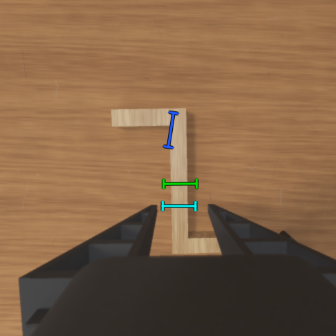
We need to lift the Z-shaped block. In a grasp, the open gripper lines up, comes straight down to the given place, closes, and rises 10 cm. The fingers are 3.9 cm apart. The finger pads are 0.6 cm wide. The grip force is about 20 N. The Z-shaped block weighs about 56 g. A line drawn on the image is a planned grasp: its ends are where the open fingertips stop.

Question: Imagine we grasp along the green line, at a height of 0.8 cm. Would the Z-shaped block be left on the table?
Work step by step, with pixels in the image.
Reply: Open fingertips: [163, 183] and [196, 183]
Way in: clear.
The fingers overlap it by 1.0 cm from their tips.
Width at the pads: 1.7 cm
Once gripped, the pads press on it head-on.
Weight: about 56 g
Center of mass: [179, 181], 0.3 cm horizontally from the middle of where it's gripped
The pads can hold that.
Answer: No
